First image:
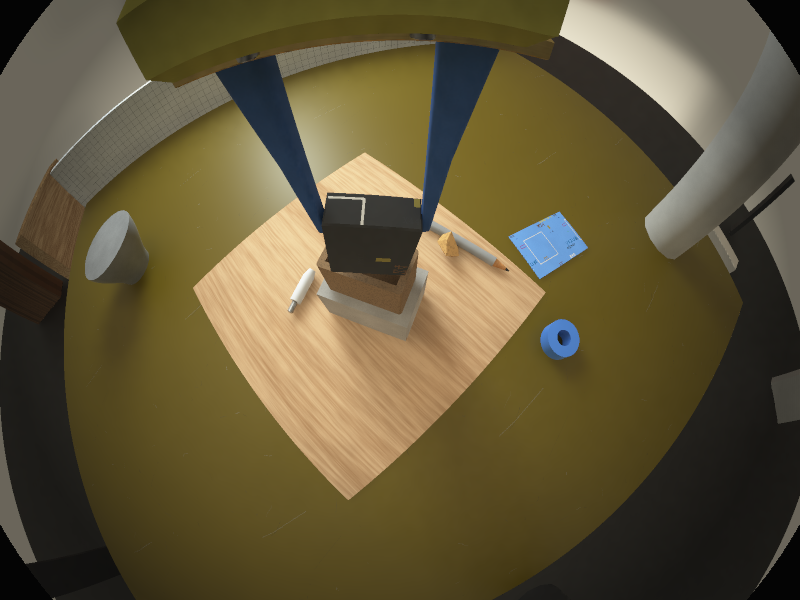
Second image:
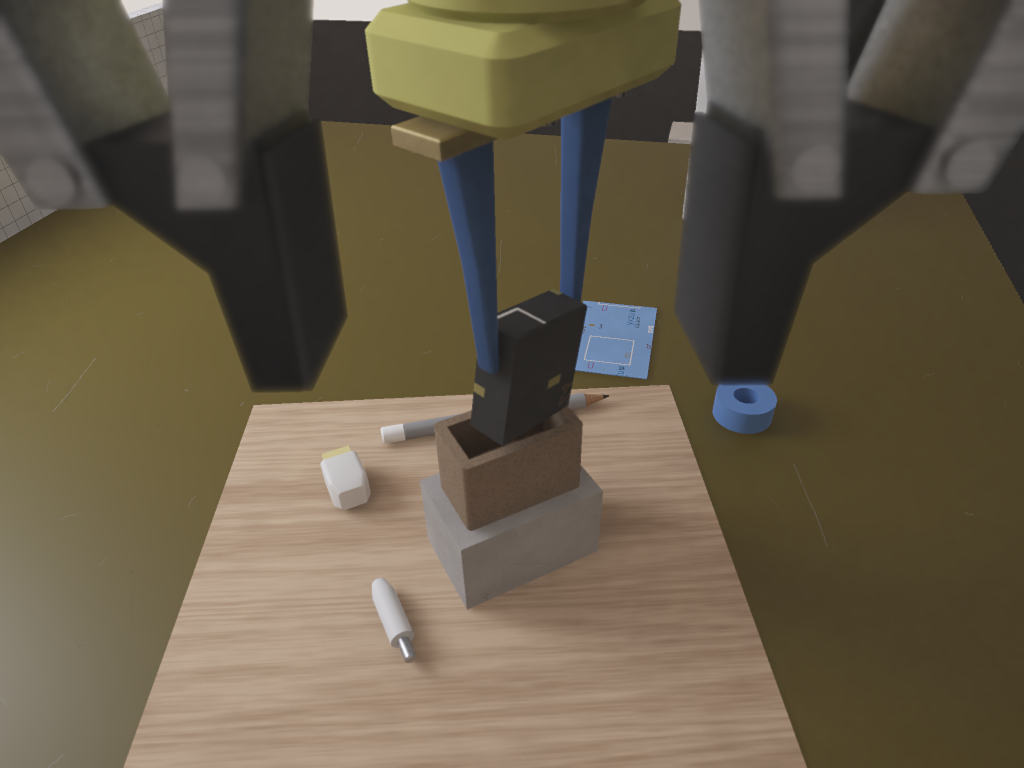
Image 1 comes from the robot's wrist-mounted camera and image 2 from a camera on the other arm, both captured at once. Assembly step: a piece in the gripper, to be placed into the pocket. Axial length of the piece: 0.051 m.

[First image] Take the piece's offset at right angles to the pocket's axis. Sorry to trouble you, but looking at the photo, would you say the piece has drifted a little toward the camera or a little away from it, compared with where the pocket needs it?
toward
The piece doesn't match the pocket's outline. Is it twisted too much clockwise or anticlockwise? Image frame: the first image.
anticlockwise
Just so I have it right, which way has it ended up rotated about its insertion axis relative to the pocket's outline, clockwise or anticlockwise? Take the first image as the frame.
Anticlockwise
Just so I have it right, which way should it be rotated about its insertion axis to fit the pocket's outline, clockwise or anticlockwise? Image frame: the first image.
Clockwise
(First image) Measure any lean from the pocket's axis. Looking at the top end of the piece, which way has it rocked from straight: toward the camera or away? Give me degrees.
Toward the camera, 5°
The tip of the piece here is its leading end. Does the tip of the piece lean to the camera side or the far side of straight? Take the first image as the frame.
It leans to the far side, by 5°.
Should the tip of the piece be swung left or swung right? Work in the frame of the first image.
It should be swung right.
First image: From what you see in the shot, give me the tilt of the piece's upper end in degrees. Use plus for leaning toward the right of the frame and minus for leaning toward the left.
7°
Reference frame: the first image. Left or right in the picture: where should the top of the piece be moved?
Left
